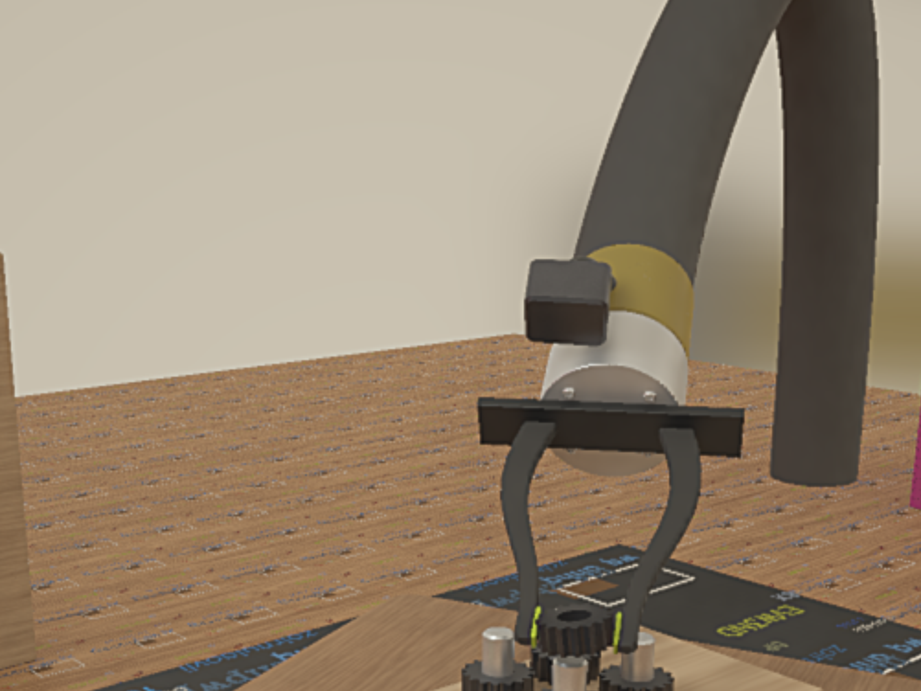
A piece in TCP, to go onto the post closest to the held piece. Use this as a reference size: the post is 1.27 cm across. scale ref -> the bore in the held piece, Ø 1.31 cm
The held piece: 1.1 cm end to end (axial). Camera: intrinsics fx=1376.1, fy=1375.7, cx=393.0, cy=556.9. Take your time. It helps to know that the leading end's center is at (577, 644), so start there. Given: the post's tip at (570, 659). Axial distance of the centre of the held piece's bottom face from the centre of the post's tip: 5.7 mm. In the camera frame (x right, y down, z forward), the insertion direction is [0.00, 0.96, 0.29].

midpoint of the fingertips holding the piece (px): (574, 645)
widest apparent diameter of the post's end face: 29 px
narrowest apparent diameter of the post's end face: 10 px
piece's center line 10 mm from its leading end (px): (574, 618)
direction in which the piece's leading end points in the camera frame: [0.14, 0.95, 0.26]
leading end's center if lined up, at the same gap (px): (570, 644)
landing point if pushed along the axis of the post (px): (576, 658)
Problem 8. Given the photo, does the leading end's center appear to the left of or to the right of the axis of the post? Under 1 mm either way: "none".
right
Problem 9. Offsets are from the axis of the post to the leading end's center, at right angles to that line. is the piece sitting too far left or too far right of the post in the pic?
too far right
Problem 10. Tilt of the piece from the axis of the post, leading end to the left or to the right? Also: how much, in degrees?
right, 8°
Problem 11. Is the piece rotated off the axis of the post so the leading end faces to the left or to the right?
right
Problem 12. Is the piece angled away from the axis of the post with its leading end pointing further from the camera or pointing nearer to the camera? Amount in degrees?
nearer, 1°
